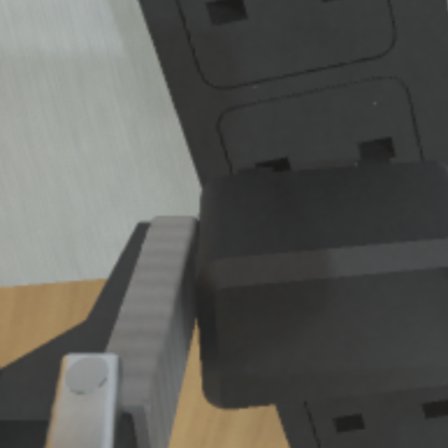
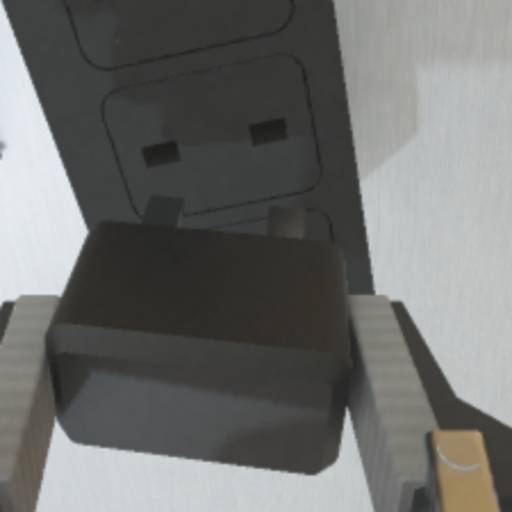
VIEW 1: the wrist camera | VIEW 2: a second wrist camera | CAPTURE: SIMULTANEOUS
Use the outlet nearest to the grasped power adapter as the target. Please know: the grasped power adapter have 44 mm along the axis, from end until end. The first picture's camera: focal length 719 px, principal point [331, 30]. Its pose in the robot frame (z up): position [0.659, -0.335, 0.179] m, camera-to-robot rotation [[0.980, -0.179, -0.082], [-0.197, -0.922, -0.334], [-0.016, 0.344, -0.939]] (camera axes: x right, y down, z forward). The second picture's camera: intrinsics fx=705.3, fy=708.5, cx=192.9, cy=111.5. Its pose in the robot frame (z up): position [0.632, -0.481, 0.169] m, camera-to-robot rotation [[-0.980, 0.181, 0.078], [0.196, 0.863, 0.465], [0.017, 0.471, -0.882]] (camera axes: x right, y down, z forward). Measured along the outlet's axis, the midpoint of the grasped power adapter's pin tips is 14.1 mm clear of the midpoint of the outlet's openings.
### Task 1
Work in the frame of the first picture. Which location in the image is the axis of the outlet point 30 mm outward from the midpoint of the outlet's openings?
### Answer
[320, 251]
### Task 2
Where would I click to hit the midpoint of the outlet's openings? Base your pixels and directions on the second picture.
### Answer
[214, 143]
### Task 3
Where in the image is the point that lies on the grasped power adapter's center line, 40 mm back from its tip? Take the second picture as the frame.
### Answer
[195, 389]
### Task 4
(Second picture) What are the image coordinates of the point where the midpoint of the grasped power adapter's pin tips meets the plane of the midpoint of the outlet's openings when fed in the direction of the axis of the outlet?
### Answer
[222, 167]
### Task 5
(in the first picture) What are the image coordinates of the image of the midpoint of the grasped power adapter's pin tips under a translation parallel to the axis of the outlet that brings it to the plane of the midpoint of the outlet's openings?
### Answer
[317, 135]
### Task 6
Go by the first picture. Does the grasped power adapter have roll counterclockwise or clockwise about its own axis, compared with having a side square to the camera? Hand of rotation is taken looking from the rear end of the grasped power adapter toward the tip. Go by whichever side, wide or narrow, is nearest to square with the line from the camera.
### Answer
Clockwise
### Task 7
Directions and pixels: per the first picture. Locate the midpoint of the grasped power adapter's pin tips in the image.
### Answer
[314, 172]
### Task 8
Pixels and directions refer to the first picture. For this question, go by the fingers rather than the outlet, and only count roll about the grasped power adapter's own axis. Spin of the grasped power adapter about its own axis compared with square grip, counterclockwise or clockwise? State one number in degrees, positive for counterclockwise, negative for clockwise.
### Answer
0
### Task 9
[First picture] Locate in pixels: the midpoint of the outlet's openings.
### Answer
[324, 160]
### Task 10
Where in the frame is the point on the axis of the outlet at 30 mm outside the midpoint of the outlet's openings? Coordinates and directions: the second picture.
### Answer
[222, 238]
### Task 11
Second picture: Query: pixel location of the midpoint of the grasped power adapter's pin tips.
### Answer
[226, 208]
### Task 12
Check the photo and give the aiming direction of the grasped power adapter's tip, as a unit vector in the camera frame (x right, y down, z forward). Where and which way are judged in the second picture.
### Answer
[0.14, -0.50, 0.85]
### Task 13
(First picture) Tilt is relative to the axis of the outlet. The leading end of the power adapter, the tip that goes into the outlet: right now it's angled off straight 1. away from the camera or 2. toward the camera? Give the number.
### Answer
1
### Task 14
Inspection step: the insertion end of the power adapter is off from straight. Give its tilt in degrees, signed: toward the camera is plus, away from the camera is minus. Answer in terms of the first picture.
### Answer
-3°
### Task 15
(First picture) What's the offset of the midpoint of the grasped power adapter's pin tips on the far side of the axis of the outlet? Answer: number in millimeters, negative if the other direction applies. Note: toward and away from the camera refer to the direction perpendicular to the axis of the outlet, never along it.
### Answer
-6
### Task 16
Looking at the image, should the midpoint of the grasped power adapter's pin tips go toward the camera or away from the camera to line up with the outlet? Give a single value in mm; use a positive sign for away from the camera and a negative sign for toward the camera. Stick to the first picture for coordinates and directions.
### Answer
6
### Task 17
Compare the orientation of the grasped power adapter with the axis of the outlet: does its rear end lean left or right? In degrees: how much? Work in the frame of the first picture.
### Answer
Right, 9 degrees
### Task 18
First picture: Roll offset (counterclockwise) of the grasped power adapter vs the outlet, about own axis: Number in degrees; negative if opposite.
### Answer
-13
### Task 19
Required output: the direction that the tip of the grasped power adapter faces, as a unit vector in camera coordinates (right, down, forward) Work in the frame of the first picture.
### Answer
[-0.14, -0.30, 0.94]
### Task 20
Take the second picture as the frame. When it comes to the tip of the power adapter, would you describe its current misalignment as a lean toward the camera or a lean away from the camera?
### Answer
Toward
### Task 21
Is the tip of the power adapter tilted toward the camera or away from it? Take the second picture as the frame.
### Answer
toward
